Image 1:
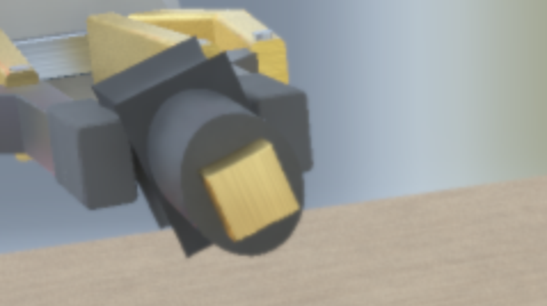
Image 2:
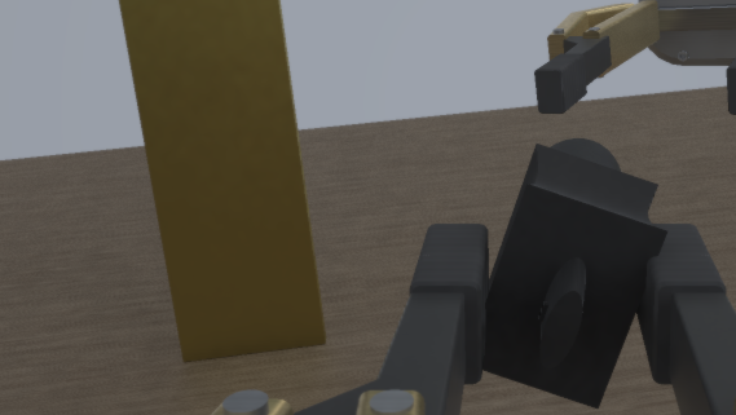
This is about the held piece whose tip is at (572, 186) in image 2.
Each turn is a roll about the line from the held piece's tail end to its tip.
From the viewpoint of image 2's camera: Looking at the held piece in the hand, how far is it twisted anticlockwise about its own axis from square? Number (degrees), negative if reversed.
-18
